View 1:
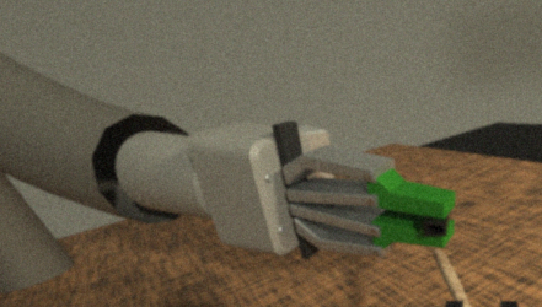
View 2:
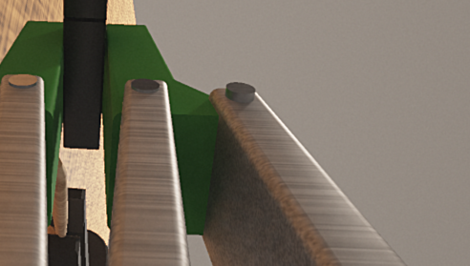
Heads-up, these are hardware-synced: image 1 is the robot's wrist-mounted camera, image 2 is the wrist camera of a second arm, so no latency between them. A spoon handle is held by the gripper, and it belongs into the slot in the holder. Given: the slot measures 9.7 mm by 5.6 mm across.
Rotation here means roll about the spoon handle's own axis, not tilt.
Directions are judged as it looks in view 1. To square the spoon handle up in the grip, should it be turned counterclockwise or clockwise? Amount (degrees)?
counterclockwise, 32 deg
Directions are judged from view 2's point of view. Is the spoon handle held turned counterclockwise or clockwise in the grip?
counterclockwise
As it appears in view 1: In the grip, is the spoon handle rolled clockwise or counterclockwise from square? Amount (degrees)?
clockwise, 32 deg
